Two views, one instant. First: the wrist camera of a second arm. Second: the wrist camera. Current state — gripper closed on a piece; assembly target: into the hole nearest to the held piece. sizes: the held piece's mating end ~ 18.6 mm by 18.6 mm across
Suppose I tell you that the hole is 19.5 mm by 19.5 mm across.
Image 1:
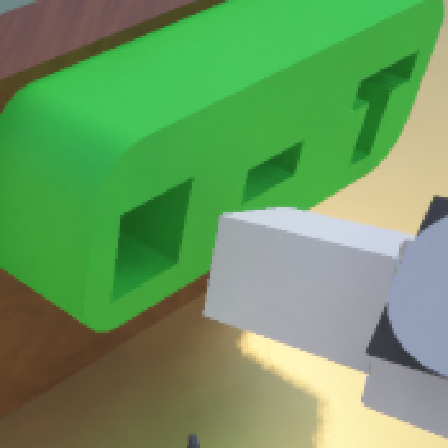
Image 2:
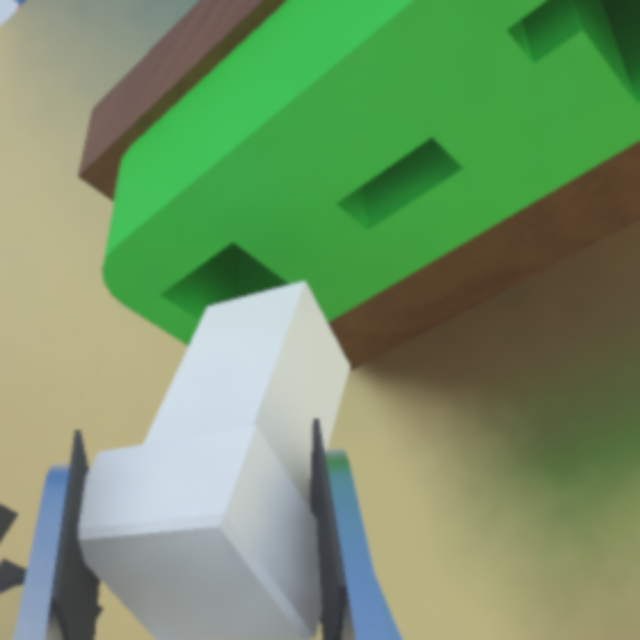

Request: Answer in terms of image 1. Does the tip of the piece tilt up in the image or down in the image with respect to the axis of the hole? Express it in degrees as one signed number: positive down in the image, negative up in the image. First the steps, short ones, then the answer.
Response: Tip at [244, 261]
20 mm back along its center line: [337, 287]
If it were straight, that would be at [336, 311]
The difference has a component of 21.0 px up in the image
At about 6.13 px/mm, that's 21.0 / 6.13 = 3.4 mm
Its rear end leans asin(3.4 / 20) = 10° that way, so its tip points down in the image
Final answer: 10
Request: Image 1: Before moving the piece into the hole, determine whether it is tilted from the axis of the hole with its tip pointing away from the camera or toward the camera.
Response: away
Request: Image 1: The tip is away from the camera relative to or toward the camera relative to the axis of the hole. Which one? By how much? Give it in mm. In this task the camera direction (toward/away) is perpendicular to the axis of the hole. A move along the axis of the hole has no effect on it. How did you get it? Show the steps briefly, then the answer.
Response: Image 1: tip at [244, 261], hole at [151, 241]
Image 2: tip at [278, 336], hole at [233, 296]
Let g be the gap along the axis, d the offset away from image 1's camera, and s the offset downward in image 1
s ≈ -5.1 mm
In image 1 it looks 17.0 mm out along the axis: 0.86 g + 0.5 d + 0.01 s = 17.0
In image 2 it looks 8.1 mm across the axis (right is positive): 0.99 d + 0.15 s = 8.1
Solving: g = 14.6 mm, d = 9.0 mm
Final answer: away, 9.0 mm
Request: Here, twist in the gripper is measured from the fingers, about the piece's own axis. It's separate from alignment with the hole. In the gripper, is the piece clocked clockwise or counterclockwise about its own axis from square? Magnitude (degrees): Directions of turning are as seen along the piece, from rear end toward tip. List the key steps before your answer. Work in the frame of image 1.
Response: Across its tip, its midline runs from [236, 308] to [253, 210]
Square in the fingers, that would run from [222, 306] to [267, 214]
So it's rolled about 27° counterclockwise
Final answer: counterclockwise, 27°
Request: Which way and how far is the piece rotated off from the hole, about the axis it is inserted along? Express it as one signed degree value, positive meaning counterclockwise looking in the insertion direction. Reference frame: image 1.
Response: -16°
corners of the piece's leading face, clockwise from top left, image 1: [219, 214], [285, 206], [267, 302], [203, 315]
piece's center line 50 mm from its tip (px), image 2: [189, 578]
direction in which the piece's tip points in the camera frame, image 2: [0.29, -0.71, 0.64]
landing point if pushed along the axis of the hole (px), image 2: [280, 274]
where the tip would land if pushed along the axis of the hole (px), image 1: [185, 228]
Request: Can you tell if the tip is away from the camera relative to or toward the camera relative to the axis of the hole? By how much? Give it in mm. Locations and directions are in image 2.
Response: toward, 6.2 mm
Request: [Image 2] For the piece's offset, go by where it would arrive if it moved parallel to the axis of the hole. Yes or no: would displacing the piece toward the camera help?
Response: No
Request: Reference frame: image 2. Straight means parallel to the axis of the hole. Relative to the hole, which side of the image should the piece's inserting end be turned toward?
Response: Left
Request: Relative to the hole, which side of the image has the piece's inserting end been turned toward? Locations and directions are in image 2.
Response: Right
